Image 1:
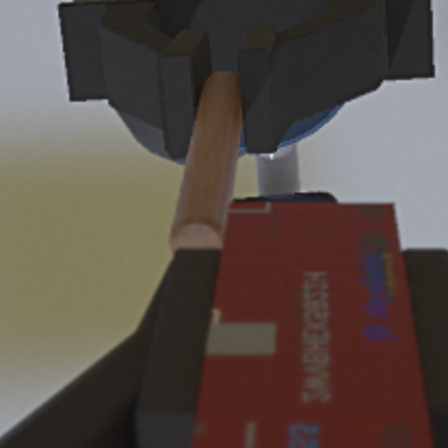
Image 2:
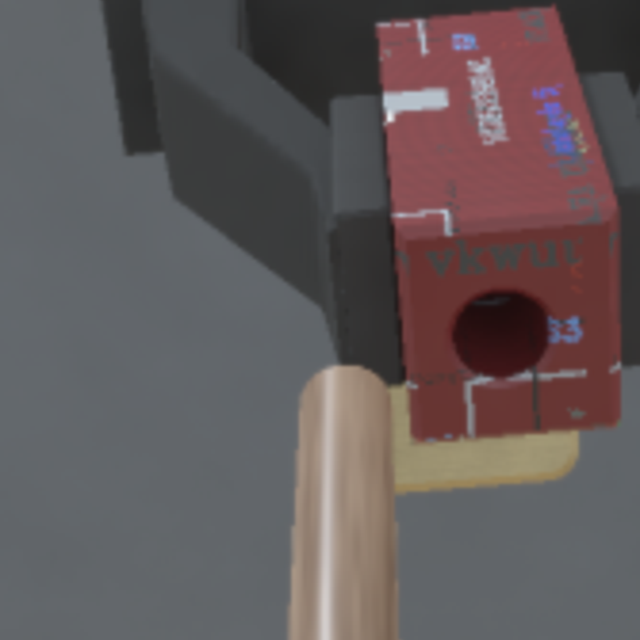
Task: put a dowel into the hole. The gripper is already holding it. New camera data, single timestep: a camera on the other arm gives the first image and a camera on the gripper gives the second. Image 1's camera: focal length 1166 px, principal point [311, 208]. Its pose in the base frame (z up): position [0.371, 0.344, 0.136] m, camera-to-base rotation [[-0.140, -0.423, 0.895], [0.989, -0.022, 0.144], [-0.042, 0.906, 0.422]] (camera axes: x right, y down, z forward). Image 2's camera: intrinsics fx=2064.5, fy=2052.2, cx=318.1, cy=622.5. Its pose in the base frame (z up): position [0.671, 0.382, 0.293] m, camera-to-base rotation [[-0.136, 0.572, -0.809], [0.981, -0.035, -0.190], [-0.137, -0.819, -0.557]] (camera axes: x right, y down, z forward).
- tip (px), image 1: [197, 244]
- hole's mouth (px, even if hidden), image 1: [304, 278]
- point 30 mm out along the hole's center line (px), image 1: [305, 183]
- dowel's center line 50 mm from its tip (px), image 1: [219, 121]
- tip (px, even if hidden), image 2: [345, 401]
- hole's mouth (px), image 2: [502, 338]
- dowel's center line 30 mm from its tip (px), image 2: [344, 580]
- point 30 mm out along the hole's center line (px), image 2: [530, 503]
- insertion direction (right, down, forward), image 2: [0.00, -0.56, 0.83]
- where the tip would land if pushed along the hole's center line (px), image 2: [344, 342]
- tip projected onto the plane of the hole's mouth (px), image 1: [189, 285]

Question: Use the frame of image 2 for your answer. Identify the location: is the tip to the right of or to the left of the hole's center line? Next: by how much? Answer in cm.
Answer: left, 1.5 cm

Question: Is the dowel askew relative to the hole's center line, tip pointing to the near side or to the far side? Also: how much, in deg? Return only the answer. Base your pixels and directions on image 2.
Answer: far side, 1°
